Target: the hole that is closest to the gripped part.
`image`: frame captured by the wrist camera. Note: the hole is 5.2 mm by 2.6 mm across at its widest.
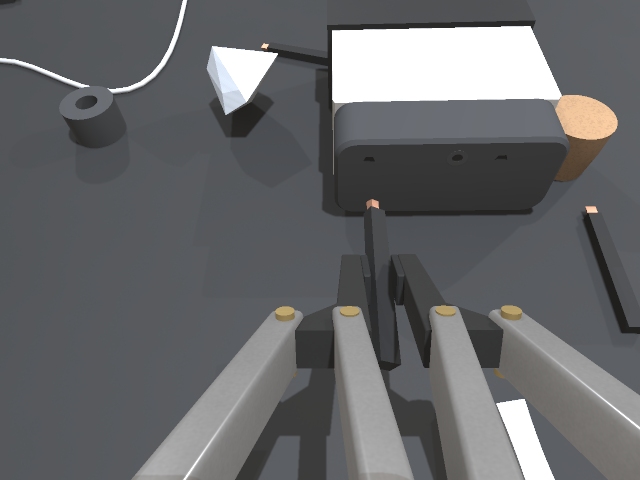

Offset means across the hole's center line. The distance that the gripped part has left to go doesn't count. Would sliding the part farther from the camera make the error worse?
No
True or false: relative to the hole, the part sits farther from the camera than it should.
False
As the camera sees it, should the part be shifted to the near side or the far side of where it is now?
the far side
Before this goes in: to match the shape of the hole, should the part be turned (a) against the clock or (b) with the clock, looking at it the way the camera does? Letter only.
a
